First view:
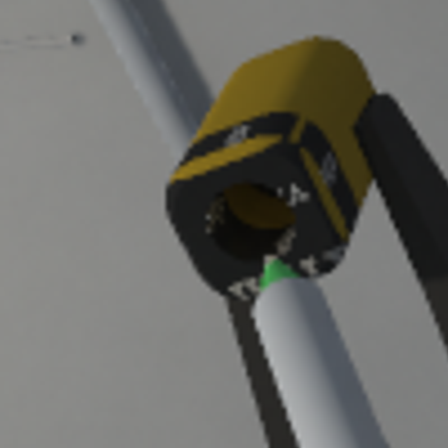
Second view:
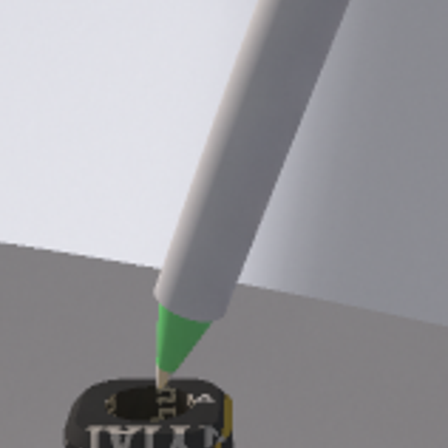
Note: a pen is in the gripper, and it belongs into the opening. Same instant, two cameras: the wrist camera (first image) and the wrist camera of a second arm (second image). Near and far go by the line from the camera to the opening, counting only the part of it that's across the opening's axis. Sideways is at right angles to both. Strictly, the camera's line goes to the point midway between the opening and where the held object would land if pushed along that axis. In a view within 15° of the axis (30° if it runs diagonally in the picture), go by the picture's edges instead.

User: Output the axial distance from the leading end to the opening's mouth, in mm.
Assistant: 4 mm
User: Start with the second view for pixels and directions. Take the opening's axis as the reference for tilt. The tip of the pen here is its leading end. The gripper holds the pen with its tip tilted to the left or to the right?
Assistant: The tip is tilted to the left.
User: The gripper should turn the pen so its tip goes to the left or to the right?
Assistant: So the tip goes to the right.
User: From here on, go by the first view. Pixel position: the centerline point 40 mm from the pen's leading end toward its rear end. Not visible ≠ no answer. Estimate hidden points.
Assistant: (332, 419)
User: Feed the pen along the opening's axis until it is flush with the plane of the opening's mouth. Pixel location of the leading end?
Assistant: (275, 243)
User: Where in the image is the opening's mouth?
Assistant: (251, 222)
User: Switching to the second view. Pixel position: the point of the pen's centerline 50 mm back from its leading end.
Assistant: (286, 44)
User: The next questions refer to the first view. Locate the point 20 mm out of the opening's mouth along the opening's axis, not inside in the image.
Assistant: (219, 292)
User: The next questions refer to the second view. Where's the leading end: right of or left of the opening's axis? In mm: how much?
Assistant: right, 1 mm
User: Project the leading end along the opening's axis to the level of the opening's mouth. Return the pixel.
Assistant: (160, 414)
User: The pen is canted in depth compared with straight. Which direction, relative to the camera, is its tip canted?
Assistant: Away from the camera
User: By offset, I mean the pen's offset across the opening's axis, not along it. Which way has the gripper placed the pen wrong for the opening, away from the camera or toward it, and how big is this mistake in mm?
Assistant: Toward the camera, 4 mm.
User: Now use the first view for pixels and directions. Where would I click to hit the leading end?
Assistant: (270, 257)
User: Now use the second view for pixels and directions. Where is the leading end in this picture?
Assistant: (159, 386)
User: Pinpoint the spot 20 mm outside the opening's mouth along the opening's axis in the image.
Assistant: (143, 265)
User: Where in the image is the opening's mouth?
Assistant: (149, 403)
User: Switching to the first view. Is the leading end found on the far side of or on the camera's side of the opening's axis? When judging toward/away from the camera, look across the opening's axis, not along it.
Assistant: far side
